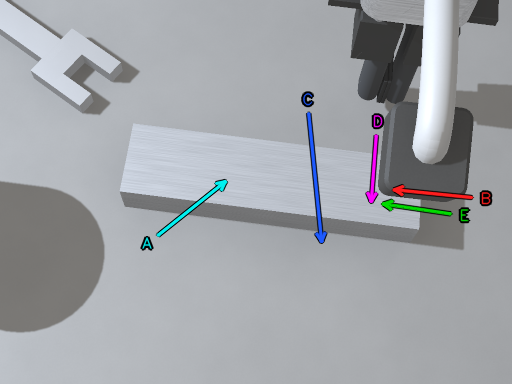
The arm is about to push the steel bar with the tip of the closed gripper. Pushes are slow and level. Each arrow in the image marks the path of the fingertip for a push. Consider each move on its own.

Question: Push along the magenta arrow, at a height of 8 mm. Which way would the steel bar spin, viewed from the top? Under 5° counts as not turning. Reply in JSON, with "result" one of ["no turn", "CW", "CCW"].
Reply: {"result": "CW"}

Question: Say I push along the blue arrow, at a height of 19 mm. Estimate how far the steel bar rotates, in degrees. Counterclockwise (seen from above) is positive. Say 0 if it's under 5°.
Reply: -39

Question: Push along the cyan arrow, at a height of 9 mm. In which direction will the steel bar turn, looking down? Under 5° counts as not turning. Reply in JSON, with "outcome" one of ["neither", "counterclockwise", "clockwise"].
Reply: {"outcome": "clockwise"}
